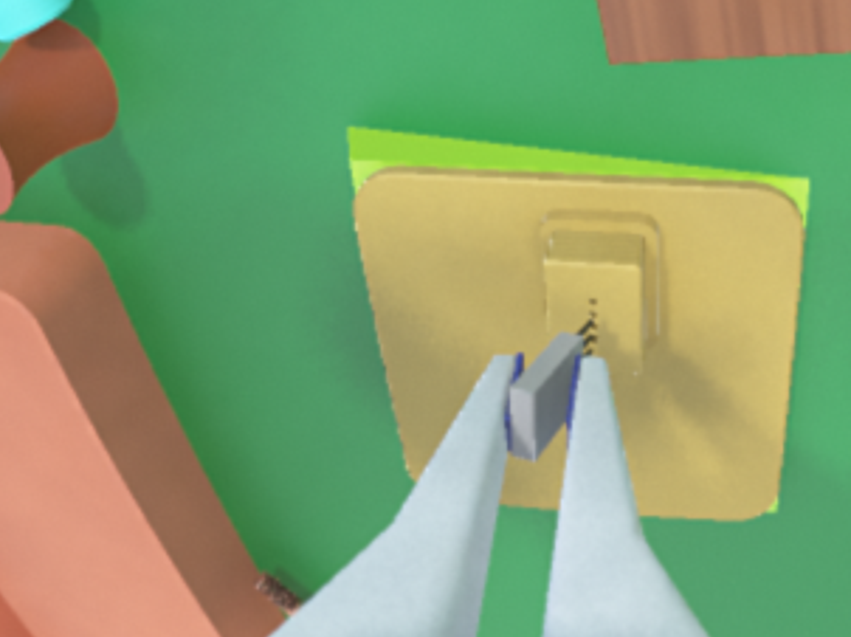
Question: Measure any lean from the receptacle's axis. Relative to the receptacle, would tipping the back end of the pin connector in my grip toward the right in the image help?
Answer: Yes

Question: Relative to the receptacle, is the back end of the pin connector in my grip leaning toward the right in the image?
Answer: No

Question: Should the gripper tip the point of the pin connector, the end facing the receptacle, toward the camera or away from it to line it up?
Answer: Toward the camera

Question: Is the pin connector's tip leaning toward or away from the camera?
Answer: It's leaning away from the camera.

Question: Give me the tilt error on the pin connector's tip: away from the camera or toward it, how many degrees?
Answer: Away from the camera, 11°
